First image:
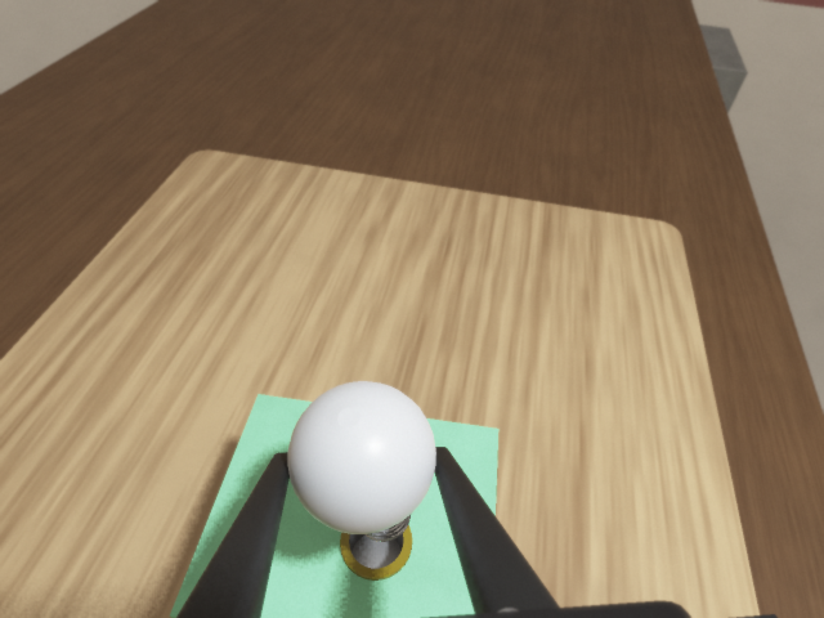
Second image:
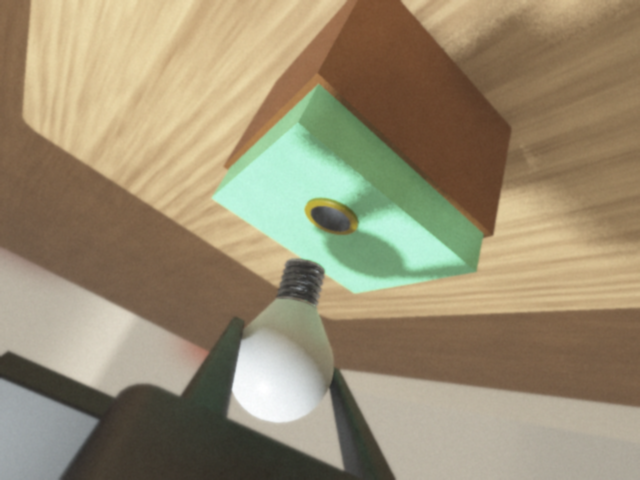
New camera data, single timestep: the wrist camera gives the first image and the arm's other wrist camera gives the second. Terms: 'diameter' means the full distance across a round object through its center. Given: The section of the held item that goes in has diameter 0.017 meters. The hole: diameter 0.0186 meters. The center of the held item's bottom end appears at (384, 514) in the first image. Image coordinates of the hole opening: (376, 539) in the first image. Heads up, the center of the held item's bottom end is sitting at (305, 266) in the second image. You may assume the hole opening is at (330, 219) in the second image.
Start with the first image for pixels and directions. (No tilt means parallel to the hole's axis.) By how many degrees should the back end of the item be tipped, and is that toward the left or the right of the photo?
9°, toward the right.

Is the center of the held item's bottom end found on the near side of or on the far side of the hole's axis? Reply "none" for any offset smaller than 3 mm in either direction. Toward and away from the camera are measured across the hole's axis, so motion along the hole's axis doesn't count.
none

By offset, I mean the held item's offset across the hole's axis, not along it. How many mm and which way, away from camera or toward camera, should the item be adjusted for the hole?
2.3 mm away from the camera.
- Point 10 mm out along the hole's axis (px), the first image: (376, 528)
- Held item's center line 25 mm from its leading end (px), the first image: (371, 478)
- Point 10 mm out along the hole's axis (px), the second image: (322, 238)
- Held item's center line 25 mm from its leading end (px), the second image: (290, 327)
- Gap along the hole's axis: 0.0262 m
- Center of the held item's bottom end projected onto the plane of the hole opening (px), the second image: (327, 214)
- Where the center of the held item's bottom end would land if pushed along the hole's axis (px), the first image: (384, 546)

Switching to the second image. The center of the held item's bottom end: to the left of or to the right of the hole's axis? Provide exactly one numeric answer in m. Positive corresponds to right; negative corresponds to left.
-0.0019

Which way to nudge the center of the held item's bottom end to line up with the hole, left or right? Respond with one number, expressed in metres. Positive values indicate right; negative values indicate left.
0.0019
